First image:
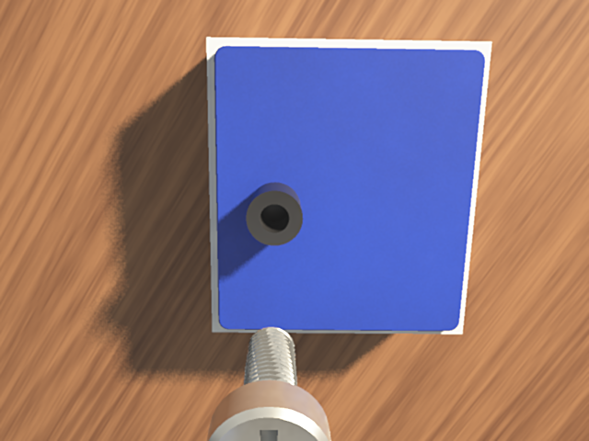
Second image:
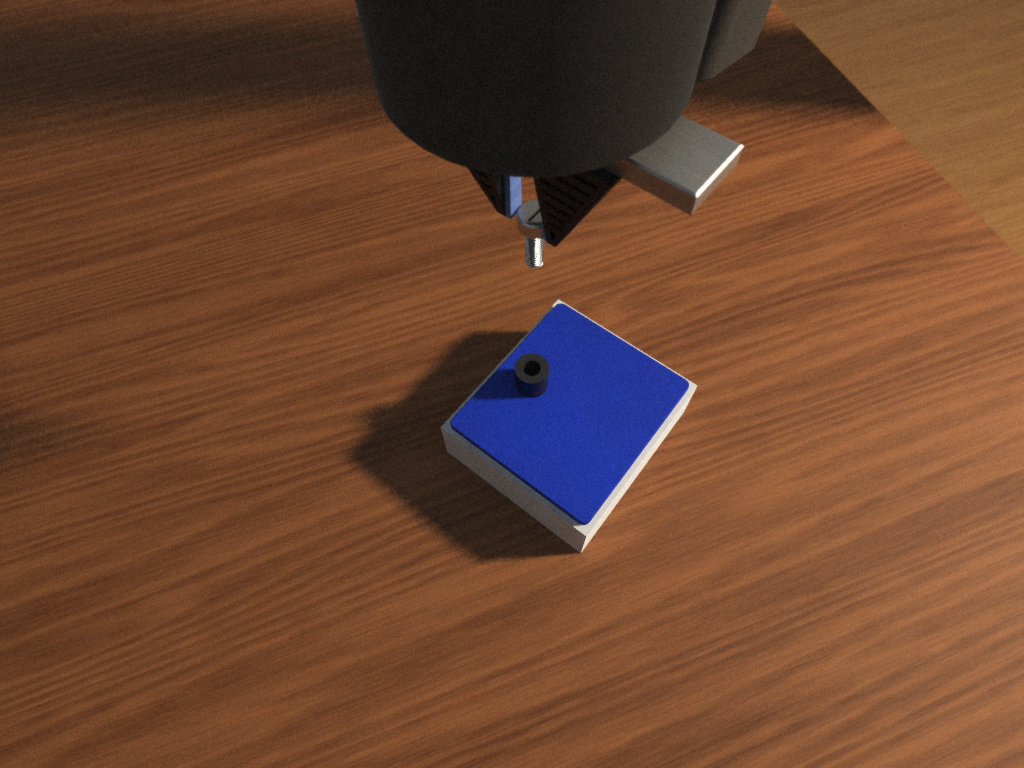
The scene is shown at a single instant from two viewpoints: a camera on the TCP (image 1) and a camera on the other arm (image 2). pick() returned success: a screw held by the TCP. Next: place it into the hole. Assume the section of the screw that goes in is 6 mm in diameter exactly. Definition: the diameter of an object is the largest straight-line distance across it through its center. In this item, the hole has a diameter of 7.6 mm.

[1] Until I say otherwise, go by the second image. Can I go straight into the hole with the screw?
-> Yes. It's lined up and straight, so slide it straight in.
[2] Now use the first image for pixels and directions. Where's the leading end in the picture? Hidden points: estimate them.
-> [271, 347]
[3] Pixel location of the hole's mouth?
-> [274, 218]
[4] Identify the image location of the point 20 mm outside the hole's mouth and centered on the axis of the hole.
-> [274, 239]
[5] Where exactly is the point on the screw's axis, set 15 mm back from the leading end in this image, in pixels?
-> [269, 417]
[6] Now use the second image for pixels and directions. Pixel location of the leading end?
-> [534, 261]
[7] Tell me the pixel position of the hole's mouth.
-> [531, 368]
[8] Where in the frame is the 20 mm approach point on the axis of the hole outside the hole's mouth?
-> [532, 343]
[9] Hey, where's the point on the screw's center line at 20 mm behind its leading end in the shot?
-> [535, 218]
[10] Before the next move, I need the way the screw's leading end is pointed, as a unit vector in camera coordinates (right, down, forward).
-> [0.01, 0.48, 0.88]
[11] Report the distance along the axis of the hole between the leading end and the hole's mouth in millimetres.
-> 70 mm
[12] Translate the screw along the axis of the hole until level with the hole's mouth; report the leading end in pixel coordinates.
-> [531, 368]
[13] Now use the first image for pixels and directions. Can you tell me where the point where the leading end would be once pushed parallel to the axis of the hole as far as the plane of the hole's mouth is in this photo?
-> [274, 219]
